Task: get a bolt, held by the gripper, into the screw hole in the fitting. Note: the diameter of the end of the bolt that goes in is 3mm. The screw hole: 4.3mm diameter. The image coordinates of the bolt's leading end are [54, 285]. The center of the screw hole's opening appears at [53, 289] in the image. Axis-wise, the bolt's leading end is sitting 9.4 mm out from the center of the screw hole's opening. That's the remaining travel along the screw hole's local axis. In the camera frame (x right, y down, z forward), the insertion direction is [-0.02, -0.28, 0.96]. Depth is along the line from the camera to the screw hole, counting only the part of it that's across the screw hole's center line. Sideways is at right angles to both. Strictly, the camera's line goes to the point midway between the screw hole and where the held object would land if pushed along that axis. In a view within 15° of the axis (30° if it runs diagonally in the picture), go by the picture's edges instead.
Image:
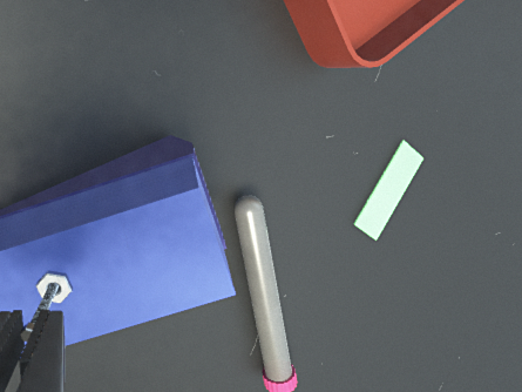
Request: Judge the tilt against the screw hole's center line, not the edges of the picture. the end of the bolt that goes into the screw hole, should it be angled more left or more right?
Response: left
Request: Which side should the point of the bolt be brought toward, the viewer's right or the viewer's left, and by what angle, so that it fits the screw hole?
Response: The viewer's left, 3°
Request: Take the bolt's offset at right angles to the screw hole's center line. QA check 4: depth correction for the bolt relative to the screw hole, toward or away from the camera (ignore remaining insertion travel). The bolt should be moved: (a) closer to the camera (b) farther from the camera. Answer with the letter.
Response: b
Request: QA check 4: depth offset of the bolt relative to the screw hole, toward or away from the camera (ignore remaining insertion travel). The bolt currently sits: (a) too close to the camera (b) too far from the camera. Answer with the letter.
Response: a
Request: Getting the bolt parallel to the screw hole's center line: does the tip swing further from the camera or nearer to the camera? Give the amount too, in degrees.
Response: Further, 8 deg
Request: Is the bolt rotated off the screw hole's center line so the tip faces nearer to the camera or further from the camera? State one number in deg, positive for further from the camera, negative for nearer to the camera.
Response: -8
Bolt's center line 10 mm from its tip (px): [42, 309]
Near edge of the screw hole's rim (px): [55, 283]
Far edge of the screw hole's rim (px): [51, 294]
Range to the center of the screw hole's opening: 15.8 cm
